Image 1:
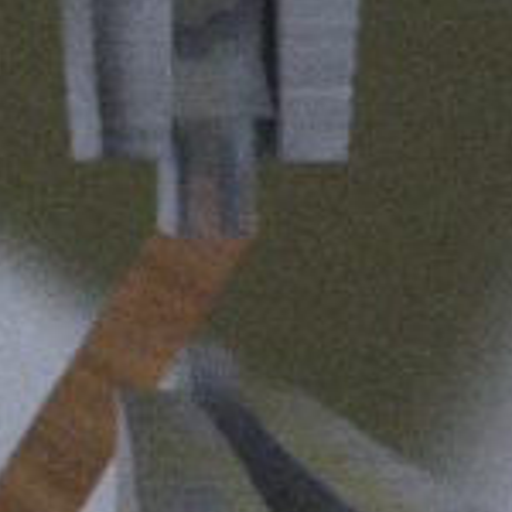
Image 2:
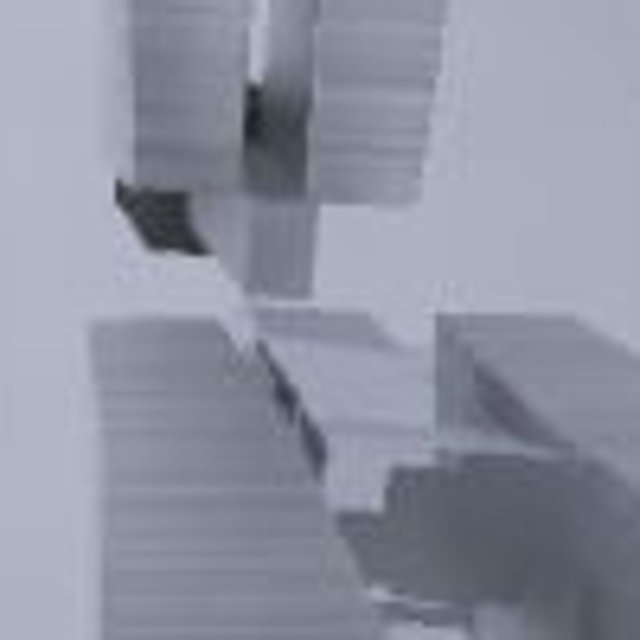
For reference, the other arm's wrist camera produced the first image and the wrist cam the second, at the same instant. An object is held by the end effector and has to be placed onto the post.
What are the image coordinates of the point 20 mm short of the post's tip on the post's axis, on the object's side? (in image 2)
[340, 315]

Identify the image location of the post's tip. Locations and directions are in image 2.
[281, 250]

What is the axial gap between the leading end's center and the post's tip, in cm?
1.5 cm

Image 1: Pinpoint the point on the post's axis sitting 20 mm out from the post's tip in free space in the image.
[204, 203]

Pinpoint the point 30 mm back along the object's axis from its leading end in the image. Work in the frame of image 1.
[205, 27]

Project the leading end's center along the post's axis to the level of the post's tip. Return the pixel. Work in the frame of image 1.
[205, 339]

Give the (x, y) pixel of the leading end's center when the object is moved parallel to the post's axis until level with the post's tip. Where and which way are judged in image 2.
[253, 338]

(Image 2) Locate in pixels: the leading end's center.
[294, 394]

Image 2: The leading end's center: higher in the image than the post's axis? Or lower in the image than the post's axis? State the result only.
Lower

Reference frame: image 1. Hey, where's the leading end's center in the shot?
[205, 233]

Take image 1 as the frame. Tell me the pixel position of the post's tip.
[205, 349]

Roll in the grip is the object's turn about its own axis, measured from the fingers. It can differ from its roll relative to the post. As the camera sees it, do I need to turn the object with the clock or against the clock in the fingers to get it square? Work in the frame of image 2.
against

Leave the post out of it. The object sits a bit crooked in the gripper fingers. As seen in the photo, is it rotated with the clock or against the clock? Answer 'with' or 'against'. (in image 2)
with

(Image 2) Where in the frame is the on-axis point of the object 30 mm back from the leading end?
[404, 545]

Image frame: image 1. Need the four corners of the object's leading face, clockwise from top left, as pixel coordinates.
[158, 229], [231, 230], [256, 237], [176, 237]
